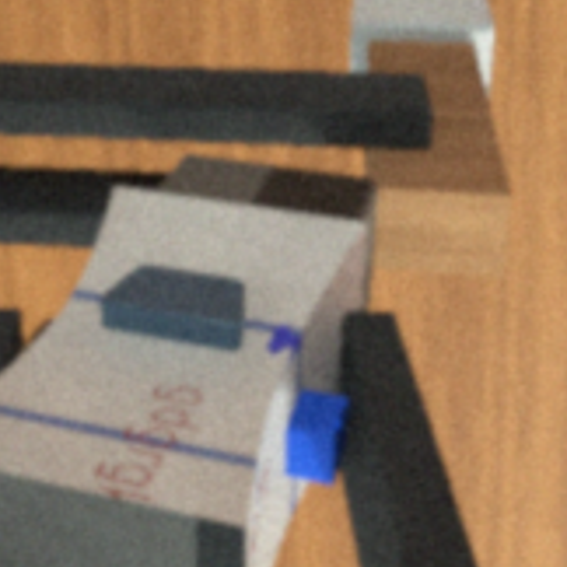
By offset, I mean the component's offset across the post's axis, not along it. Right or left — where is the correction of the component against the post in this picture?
Right

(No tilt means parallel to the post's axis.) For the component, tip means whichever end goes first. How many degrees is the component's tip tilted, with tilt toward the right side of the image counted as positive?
9.3°

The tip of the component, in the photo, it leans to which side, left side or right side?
right
